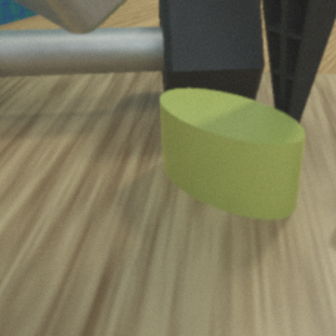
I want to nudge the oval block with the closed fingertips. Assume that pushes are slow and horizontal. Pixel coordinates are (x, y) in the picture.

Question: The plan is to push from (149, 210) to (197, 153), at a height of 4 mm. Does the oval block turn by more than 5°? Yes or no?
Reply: Yes
